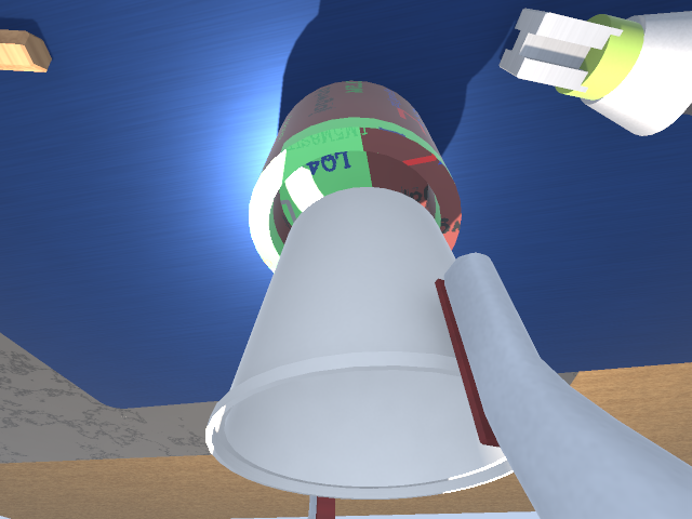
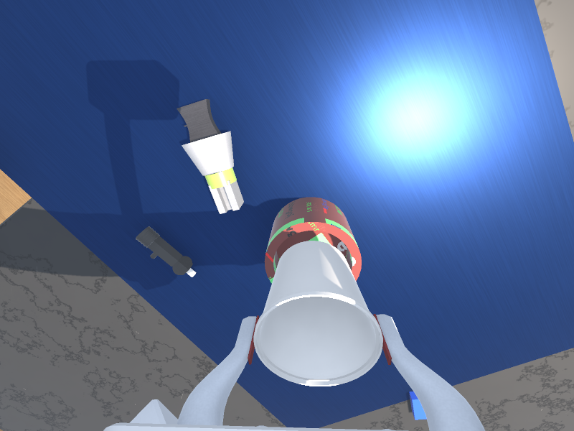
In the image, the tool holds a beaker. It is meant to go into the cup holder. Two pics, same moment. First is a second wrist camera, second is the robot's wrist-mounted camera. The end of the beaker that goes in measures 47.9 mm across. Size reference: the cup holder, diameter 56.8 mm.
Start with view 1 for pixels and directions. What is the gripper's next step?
It's lined up and straight, so push it straight in.
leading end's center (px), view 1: (363, 256)
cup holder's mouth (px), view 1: (354, 233)
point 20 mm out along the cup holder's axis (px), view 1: (355, 274)
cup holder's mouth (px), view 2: (312, 265)
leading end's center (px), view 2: (312, 271)
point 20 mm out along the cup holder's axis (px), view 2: (313, 283)
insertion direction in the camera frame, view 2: [0.06, -0.38, 0.92]
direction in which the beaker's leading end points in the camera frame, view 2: [0.07, -0.39, 0.92]
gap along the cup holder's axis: 11.0 mm
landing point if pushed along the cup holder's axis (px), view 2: (311, 262)
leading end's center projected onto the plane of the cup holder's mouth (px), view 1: (362, 235)
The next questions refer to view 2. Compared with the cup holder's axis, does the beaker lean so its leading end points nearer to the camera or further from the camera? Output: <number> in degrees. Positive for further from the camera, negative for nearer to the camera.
0
